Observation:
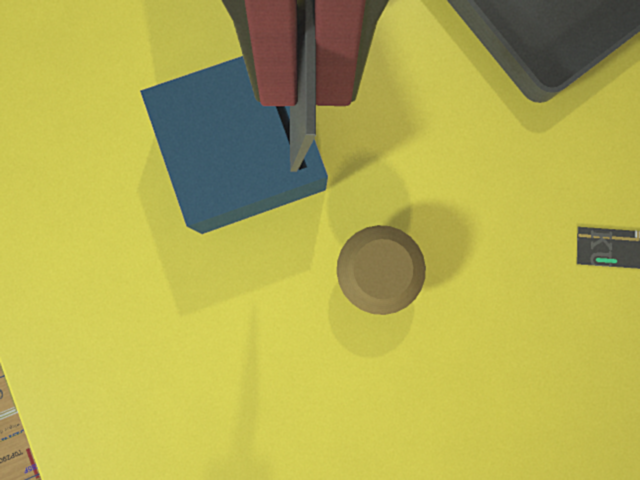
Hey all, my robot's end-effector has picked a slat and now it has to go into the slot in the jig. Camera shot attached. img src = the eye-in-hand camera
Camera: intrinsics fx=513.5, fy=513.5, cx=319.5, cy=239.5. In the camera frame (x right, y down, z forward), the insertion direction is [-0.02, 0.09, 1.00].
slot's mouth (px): [283, 116]
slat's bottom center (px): [293, 103]
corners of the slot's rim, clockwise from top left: [260, 66], [269, 63], [307, 167], [298, 170]
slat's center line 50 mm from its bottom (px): [303, 55]
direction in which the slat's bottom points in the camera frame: [-0.10, -0.02, 0.99]
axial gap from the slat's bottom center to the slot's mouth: 42.8 mm
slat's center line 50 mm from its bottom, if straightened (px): [286, 32]
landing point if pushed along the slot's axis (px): [296, 138]

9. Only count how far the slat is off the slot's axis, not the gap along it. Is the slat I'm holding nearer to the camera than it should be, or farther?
It's nearer than it should be.

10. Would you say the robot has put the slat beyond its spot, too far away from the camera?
No

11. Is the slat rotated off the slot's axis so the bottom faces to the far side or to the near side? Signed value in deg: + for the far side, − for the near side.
7

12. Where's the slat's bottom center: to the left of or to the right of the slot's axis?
right

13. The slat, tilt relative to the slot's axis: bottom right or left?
left

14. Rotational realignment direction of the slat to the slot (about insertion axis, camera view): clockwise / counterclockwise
counterclockwise

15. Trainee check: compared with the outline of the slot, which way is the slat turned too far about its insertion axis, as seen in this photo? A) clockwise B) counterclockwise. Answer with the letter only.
A
